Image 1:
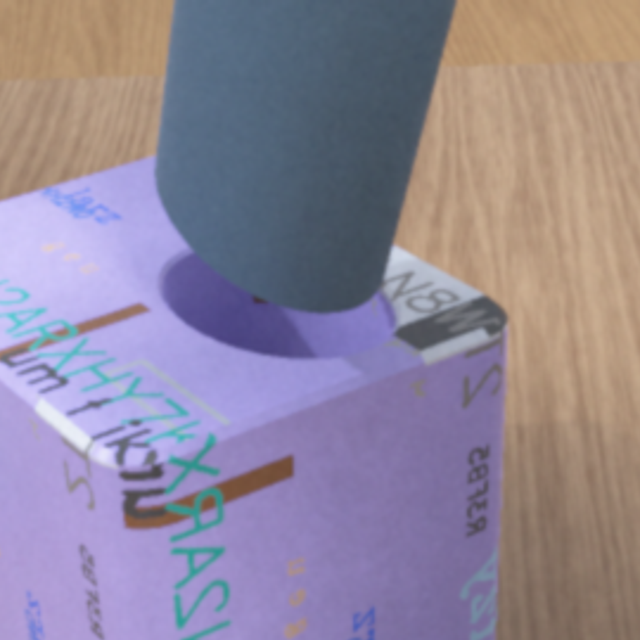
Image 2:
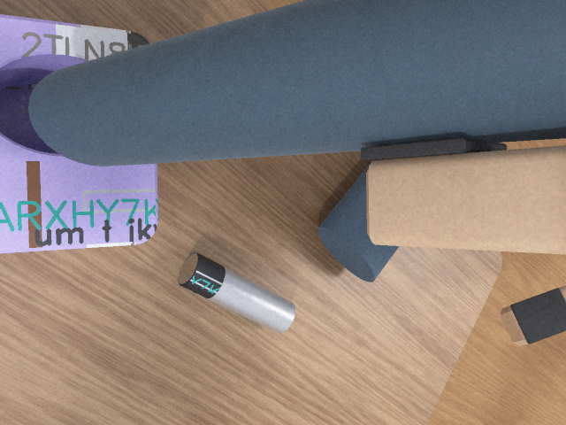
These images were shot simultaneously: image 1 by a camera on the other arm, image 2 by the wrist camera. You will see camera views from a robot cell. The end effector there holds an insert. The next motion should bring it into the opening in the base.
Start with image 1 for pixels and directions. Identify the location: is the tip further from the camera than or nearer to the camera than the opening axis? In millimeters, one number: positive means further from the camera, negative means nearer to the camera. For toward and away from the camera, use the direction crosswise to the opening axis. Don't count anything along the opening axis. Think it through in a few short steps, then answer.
Image 1: tip at (269, 213), opening at (276, 294)
Image 2: tip at (101, 116), opening at (64, 104)
Let g be the gap along the axis, d the offset away from image 1's camera, and s the offset to the right in image 1
s ≈ -0.4 mm
In image 1 it looks 9.7 mm out along the axis: 0.9 g + 0.44 d = 9.7
In image 2 it looks 7.3 mm across the axis (down is positive): -0.95 d - 0.32 s = 7.3
Solving: g = 14.5 mm, d = -7.5 mm
Answer: -7.5

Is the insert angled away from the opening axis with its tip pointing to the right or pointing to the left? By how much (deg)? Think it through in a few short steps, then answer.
Tip at (269, 213)
20 mm back along its center line: (295, 73)
If it were straight, that would be at (261, 48)
The difference has a component of 32.5 px to the right
At about 8.78 px/mm, that's 32.5 / 8.78 = 3.7 mm
Its rear end leans asin(3.7 / 20) = 11° that way, so its tip points to the left
Answer: left, 11°

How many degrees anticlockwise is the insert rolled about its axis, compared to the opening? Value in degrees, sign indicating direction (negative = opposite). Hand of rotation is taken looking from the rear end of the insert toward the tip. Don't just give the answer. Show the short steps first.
Across its tip, its midline runs from (184, 239) to (350, 187)
Matched to the opening, that would run from (184, 240) to (350, 187)
So it's rolled about 1° clockwise
Answer: -1

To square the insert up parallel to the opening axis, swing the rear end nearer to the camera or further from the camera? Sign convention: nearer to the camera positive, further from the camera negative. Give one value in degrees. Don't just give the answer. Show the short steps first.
If it were straight, the insert would be seen about 67° from end-on
It's seen about 51° from end-on
Its rear end leans 67 - 51 = 16° nearer to the camera, so its tip points further from the camera
Answer: -16
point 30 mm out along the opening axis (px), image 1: (266, 64)
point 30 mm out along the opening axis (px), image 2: (88, 87)
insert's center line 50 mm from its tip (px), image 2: (247, 93)
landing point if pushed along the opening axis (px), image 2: (88, 122)
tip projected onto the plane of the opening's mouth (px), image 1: (274, 321)

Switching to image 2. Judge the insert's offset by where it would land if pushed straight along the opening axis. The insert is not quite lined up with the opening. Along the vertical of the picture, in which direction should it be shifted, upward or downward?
Upward

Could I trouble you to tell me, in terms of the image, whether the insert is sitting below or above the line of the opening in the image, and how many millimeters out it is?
Below, 4.4 mm

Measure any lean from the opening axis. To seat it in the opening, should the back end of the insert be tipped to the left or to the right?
left

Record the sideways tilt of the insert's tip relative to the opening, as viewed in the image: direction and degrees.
Left, 19°
